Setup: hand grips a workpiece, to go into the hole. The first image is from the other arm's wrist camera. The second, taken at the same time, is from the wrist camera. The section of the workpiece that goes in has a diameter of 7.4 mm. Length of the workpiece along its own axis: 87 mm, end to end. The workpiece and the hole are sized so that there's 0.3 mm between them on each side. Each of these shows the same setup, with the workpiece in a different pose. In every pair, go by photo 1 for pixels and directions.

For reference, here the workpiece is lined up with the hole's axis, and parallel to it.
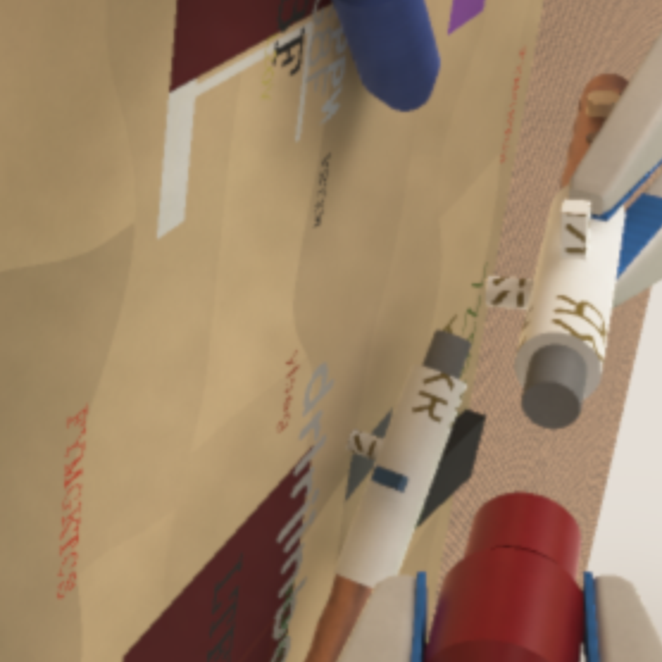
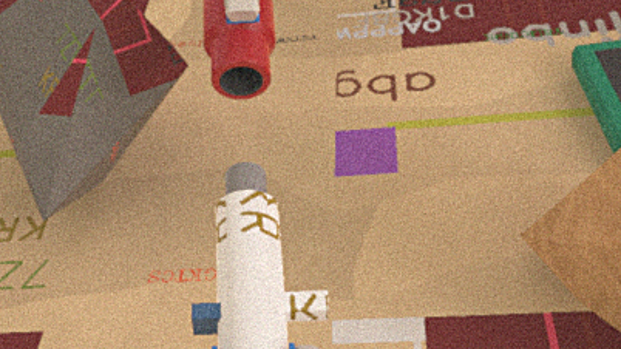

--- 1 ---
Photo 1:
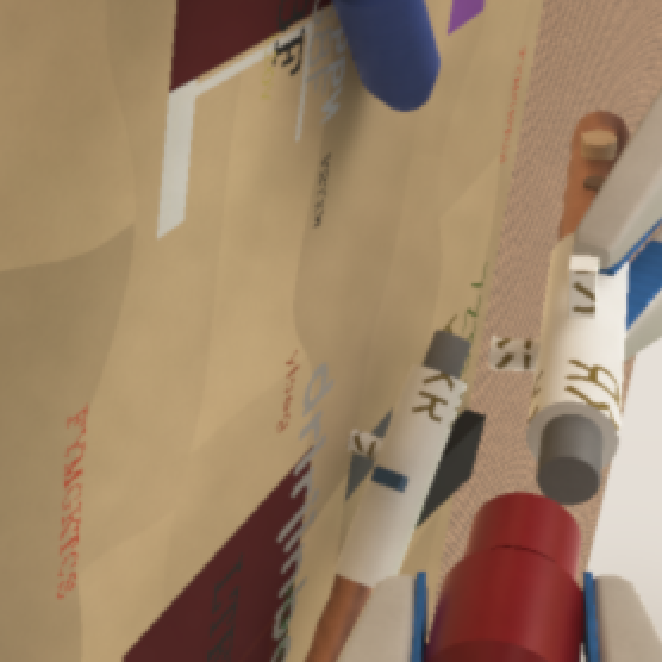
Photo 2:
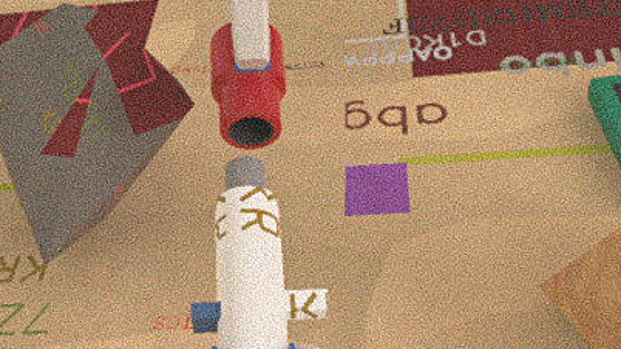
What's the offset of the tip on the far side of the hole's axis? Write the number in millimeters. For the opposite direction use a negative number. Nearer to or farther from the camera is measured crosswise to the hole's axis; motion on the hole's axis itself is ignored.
+1

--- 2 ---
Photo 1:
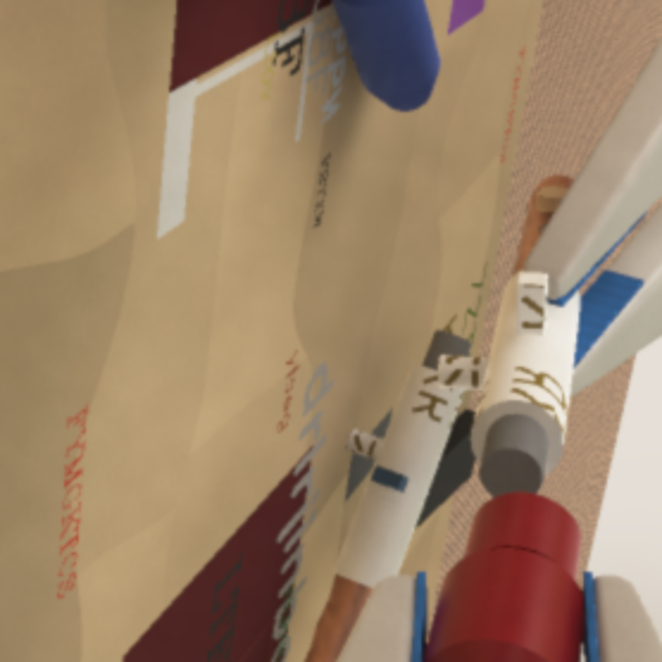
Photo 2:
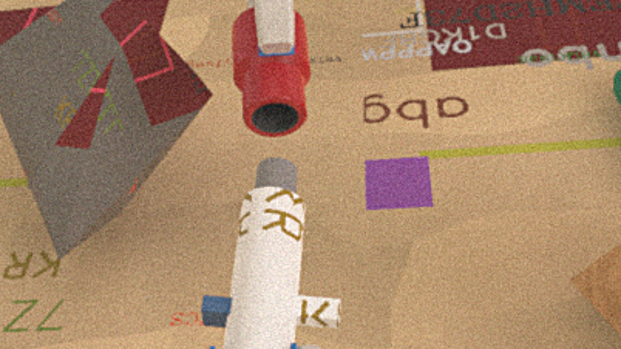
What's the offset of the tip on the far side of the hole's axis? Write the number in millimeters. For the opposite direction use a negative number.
+1
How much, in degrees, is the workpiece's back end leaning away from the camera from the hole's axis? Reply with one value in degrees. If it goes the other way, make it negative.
+9

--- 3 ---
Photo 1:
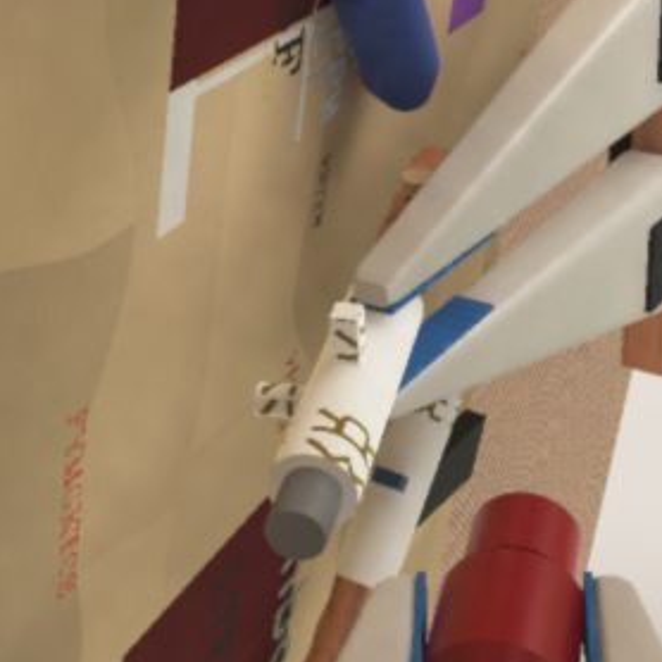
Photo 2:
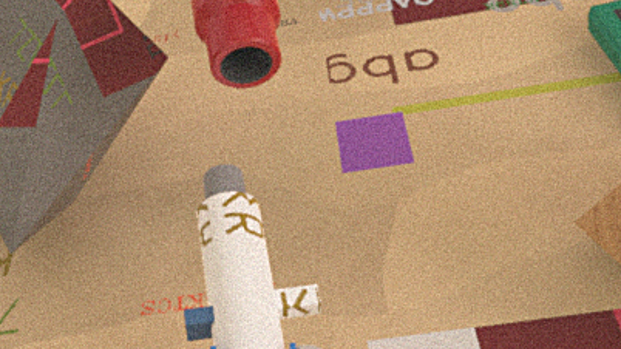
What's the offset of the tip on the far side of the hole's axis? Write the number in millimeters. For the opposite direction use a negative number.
+12
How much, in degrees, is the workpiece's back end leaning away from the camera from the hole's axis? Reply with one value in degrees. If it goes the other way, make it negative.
0
